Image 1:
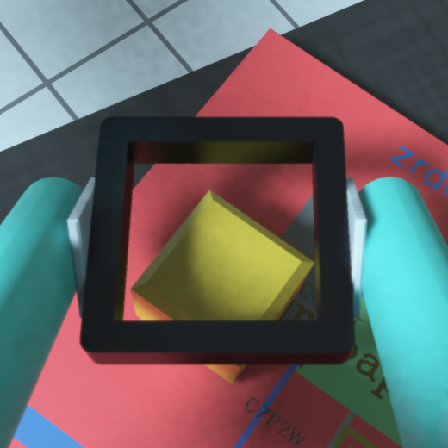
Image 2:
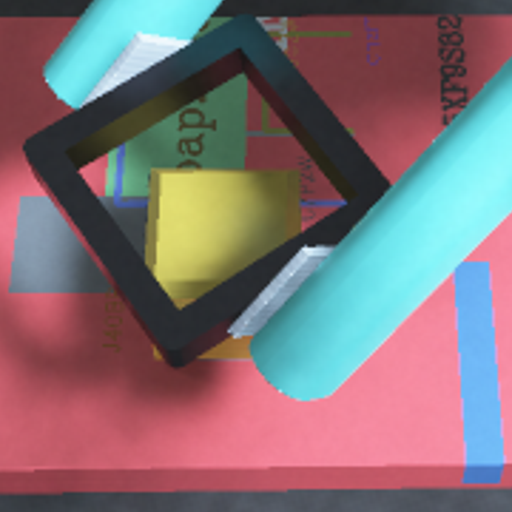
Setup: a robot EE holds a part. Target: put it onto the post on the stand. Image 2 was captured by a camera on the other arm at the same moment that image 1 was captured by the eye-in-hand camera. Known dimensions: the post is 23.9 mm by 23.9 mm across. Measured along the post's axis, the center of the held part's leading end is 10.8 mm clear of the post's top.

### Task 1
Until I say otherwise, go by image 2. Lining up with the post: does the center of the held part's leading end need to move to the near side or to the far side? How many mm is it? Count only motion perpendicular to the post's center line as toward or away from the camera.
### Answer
Far side, 1.7 mm

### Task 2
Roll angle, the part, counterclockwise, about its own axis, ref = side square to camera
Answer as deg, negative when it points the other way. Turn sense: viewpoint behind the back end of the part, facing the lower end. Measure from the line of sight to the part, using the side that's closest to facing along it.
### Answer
25

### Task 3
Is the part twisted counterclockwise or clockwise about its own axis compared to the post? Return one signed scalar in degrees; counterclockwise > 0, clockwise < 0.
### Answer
35

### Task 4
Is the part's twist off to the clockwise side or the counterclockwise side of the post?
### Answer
counterclockwise

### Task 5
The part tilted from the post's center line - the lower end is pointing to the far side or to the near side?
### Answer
Far side

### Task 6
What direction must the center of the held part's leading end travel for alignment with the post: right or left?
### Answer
Right
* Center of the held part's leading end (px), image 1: (221, 245)
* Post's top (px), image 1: (224, 272)
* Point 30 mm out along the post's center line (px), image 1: (237, 210)
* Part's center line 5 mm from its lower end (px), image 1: (220, 232)
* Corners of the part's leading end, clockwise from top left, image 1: (108, 139), (338, 139), (350, 365), (88, 365)
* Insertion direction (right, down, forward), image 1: [-0.10, 0.32, 0.94]
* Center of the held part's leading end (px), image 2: (214, 195)
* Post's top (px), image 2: (222, 225)
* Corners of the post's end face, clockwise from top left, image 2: (161, 172), (286, 172), (286, 279), (154, 280)
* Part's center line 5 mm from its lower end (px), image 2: (211, 180)
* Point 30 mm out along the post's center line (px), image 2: (209, 107)
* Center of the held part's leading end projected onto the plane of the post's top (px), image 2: (219, 234)
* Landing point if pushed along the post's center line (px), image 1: (218, 264)

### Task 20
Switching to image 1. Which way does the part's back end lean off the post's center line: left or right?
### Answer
Left

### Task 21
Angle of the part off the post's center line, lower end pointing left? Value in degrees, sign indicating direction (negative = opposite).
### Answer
-6

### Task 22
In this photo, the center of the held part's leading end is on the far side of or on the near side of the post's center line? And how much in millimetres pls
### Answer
Far side, 1.2 mm

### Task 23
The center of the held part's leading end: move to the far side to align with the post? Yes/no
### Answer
No
